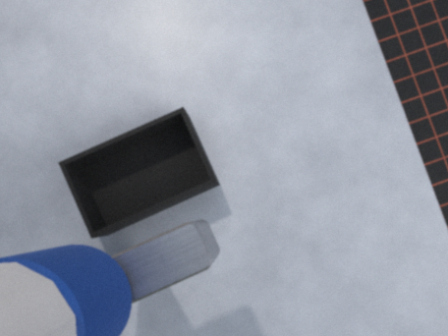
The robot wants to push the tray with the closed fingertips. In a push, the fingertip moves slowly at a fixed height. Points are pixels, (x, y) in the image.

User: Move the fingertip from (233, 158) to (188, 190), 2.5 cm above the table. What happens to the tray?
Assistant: It slides, and turns clockwise by about 15° (seen from above).
